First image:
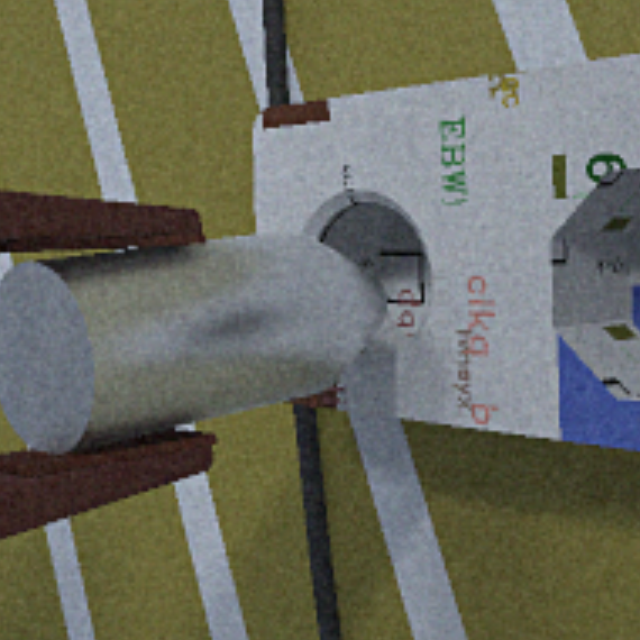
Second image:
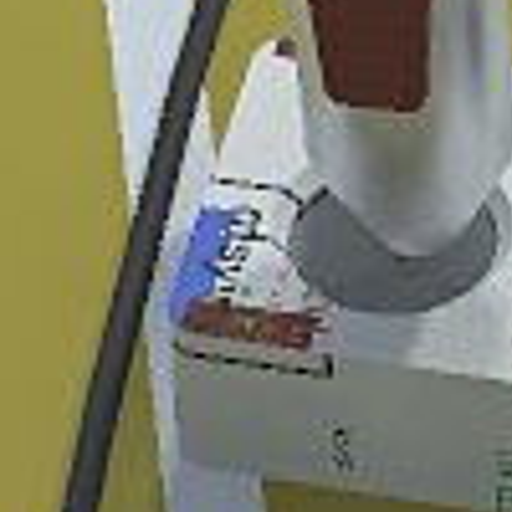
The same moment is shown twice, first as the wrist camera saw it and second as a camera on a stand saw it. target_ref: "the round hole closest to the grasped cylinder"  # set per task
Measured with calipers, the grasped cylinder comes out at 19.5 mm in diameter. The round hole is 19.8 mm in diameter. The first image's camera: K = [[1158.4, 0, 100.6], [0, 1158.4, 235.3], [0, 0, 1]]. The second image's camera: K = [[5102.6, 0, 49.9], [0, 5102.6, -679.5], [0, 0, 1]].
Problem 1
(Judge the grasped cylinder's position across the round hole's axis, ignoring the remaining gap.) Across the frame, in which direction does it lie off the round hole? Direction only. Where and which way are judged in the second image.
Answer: right

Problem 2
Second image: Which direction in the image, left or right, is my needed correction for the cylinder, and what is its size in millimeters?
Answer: Left, 2.5 mm

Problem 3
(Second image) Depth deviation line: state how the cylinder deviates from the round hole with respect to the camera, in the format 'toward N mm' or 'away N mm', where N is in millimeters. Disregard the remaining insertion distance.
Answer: toward 3.2 mm

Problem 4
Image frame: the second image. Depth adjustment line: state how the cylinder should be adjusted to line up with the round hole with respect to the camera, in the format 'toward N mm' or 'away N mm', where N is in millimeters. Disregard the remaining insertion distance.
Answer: away 3.2 mm

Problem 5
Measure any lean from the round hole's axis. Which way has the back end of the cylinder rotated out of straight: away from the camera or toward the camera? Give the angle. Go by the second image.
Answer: Toward the camera, 3°

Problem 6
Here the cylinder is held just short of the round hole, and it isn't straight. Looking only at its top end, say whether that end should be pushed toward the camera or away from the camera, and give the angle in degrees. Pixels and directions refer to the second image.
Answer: Away from the camera, 3°

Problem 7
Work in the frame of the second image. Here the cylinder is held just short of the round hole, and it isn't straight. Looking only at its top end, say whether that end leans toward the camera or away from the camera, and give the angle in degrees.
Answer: Toward the camera, 3°
